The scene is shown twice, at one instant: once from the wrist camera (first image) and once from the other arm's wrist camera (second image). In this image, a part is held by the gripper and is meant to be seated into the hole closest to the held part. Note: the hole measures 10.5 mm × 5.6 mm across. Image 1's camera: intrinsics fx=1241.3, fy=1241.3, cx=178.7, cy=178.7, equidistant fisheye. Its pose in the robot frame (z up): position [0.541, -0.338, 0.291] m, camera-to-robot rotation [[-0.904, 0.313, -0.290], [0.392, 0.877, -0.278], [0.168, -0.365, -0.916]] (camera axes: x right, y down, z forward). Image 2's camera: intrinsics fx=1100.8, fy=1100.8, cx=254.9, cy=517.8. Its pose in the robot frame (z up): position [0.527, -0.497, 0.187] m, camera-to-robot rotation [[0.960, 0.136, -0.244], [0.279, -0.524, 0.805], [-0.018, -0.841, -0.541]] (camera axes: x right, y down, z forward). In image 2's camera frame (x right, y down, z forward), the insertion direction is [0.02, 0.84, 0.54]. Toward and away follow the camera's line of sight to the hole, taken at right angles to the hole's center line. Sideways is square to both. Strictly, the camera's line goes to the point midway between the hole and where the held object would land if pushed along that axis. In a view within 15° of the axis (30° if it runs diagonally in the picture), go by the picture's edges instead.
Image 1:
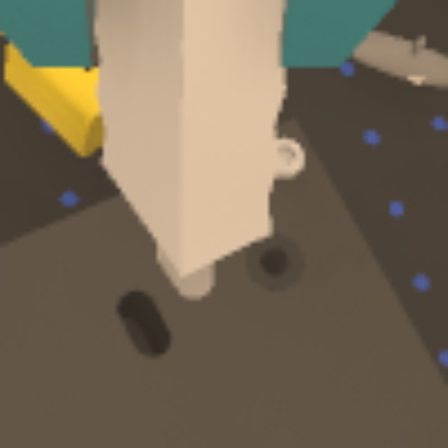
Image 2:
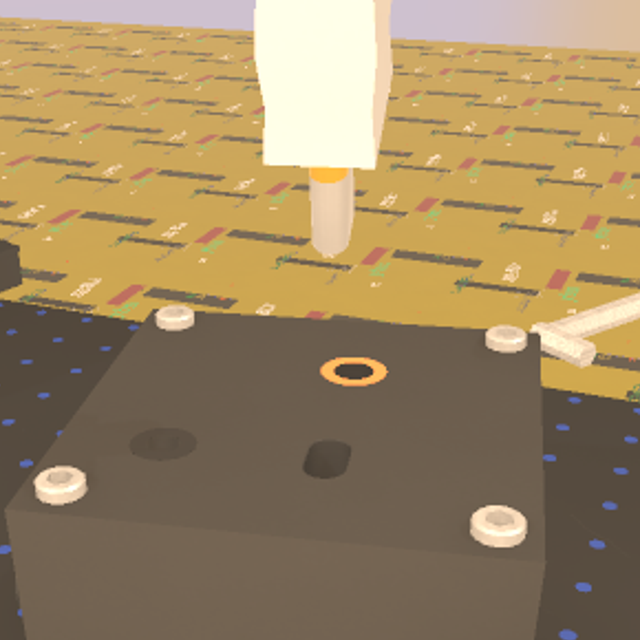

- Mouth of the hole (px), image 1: [144, 323]
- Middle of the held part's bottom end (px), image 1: [184, 271]
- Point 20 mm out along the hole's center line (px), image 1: [165, 284]
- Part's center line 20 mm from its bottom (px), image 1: [184, 171]
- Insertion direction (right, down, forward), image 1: [-0.17, 0.37, 0.92]
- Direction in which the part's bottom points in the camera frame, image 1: [0.00, 0.62, 0.78]
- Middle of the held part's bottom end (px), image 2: [333, 231]
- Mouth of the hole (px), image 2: [327, 457]
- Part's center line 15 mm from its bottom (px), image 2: [330, 118]
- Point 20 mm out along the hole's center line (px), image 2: [330, 317]
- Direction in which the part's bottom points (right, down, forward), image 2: [0.08, 0.62, 0.78]
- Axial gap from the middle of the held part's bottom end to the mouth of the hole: 30 mm
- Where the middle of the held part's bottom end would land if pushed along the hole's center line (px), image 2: [328, 452]
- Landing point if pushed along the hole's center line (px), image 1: [149, 332]
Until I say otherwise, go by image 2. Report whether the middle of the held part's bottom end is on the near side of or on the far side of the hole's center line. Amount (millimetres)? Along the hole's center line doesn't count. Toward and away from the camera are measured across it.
Far side, 1 mm
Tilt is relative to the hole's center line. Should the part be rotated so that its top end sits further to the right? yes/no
yes
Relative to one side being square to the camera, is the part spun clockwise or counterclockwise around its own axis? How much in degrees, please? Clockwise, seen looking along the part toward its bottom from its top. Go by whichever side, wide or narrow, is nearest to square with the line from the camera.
Clockwise, 8°
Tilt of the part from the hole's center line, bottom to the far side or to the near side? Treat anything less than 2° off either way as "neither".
Far side
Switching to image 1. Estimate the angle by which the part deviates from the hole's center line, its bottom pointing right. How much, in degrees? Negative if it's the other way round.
16
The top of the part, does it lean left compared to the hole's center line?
Yes
